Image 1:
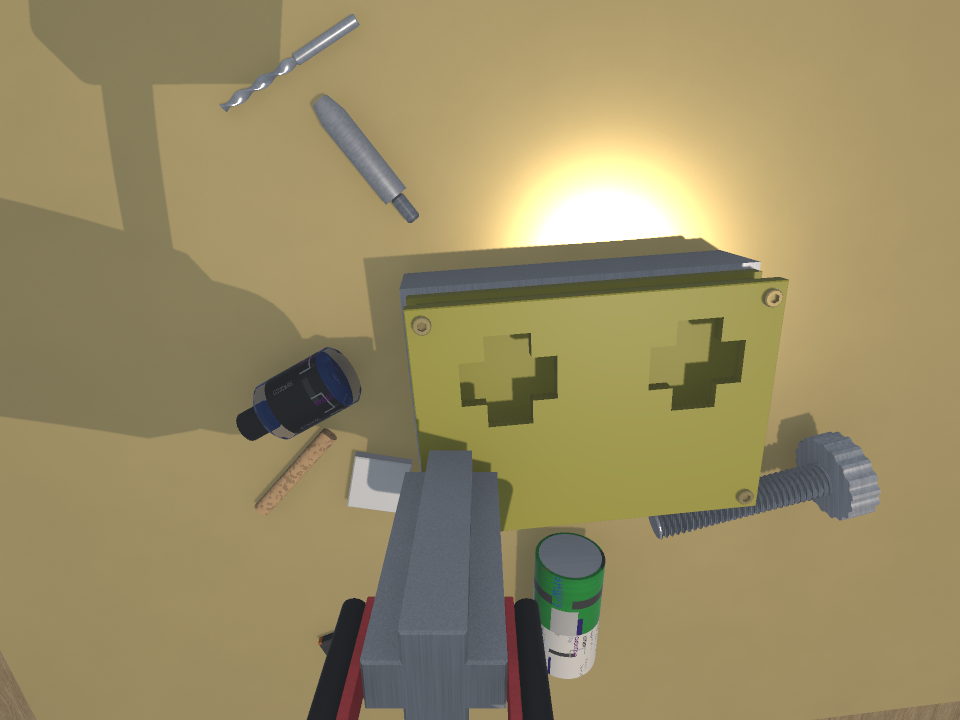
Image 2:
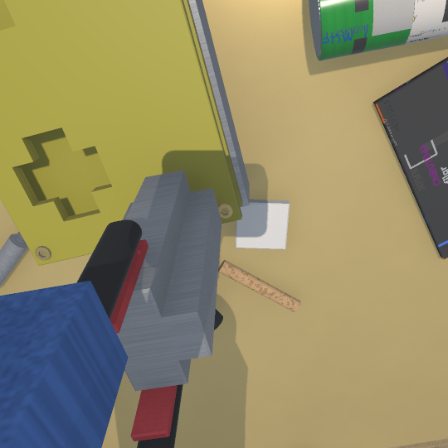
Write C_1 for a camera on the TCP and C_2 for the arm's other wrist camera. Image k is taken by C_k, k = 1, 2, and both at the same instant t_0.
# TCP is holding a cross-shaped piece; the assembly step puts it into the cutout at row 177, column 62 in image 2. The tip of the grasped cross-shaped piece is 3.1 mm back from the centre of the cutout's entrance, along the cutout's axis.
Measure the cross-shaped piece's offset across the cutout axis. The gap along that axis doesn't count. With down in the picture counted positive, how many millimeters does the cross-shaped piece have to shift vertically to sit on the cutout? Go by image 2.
-13.1 mm
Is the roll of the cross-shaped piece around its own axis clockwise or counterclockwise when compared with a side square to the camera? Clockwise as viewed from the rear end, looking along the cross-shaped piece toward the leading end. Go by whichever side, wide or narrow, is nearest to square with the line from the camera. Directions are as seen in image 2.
Counterclockwise
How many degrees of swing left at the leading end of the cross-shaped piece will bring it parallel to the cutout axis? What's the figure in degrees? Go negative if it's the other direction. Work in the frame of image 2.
-1
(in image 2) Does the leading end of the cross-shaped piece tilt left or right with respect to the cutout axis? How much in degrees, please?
Left, 1°
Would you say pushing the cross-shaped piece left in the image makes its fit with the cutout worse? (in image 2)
No
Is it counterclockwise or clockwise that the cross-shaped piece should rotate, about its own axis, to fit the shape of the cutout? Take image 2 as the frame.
Counterclockwise
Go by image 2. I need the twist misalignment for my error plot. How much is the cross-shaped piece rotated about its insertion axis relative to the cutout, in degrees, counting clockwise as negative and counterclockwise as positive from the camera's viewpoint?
-3°
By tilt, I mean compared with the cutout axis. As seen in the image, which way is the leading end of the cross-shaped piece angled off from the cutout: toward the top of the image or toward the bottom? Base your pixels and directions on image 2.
top
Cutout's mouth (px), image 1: [509, 381]
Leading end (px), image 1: [451, 489]
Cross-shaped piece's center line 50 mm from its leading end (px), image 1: [442, 597]
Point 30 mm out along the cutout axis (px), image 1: [522, 421]
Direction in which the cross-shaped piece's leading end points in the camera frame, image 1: [0.00, -0.35, 0.94]
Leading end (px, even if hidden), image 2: [177, 212]
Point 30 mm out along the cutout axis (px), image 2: [28, 205]
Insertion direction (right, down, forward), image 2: [-0.01, -0.52, 0.86]
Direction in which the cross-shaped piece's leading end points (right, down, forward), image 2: [-0.03, -0.58, 0.81]
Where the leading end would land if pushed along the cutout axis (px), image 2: [178, 209]
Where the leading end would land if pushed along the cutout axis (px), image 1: [451, 484]
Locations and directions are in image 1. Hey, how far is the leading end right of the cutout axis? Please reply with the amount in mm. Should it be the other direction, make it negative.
-25.8
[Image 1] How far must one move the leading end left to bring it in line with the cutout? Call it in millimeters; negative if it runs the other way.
-25.8
